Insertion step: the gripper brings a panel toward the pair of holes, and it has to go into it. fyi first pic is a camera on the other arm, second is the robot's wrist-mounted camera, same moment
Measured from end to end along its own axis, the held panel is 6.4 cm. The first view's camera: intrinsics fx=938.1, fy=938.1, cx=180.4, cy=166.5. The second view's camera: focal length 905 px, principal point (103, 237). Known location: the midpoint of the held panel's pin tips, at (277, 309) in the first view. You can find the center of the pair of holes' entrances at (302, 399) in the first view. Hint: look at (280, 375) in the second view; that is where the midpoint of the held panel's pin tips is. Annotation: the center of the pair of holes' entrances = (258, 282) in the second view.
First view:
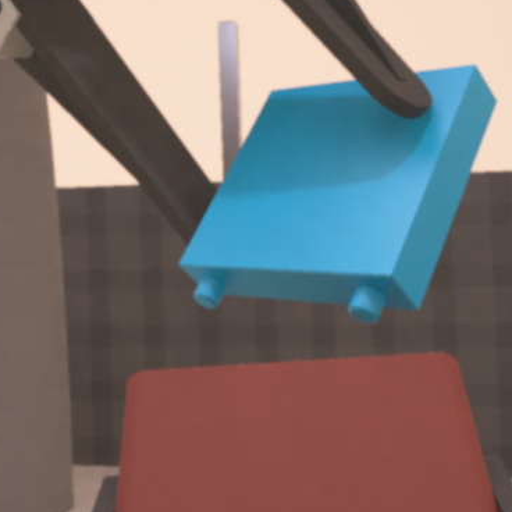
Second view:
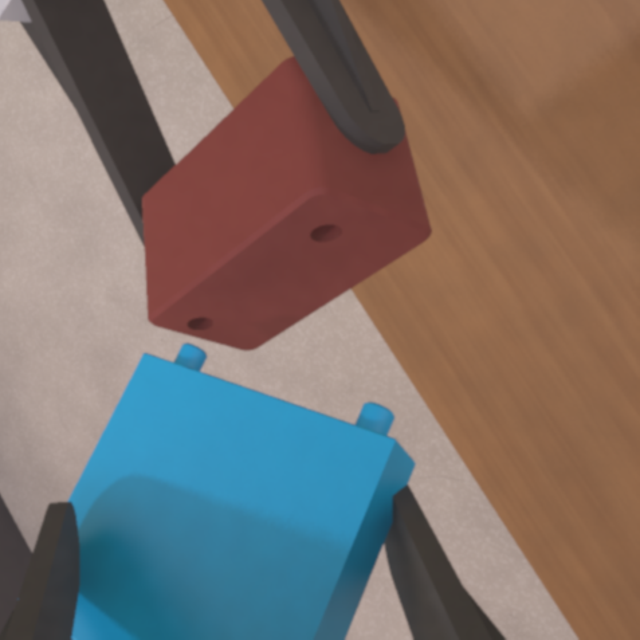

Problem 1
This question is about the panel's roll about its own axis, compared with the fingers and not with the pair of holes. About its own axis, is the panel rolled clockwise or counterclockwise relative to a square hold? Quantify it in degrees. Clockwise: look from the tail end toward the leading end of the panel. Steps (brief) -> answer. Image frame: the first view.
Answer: Across its leading end, its midline runs from (195, 301) to (374, 317)
Square in the fingers, that would run from (231, 329) to (333, 283)
So it's rolled about 28° counterclockwise
Answer: 28 deg counterclockwise

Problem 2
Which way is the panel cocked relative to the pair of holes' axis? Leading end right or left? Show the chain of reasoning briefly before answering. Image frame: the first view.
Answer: Leading end at (277, 309)
50 mm back along its center line: (356, 136)
If it were straight, that would be at (266, 171)
The difference has a component of 89.8 px right
At about 3.98 px/mm, that's 89.8 / 3.98 = 22.6 mm
Its tail end leans asin(22.6 / 50) = 27° that way, so its leading end points left
Answer: left

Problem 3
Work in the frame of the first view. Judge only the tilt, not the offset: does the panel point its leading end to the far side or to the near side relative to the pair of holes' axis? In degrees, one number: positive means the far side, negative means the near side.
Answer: 19

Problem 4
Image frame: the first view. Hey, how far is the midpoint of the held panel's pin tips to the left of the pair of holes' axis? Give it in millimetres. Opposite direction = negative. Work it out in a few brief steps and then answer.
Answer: Leading end at (277, 309), pair of holes at (302, 399)
Gap along the axis ≈ 24.6 mm
Pushed straight in, it lands at (283, 398)
Its miss has a component of 18.6 px left
Scale that way ≈ 5.06 px/mm
Offset = 18.6 / 5.06 = 3.7 mm
Answer: 3.7

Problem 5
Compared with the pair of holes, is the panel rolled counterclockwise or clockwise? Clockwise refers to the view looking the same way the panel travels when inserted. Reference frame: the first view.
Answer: clockwise

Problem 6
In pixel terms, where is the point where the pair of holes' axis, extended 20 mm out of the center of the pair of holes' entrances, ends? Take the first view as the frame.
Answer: (295, 325)

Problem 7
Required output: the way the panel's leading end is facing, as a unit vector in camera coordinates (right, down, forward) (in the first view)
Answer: [-0.44, 0.77, -0.46]

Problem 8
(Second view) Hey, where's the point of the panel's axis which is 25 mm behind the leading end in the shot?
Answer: (229, 487)

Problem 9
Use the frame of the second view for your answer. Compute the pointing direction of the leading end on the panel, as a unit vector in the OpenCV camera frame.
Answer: [0.46, -0.84, 0.27]

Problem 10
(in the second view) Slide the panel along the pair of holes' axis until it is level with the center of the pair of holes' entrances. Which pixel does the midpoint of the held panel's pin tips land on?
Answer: (267, 274)
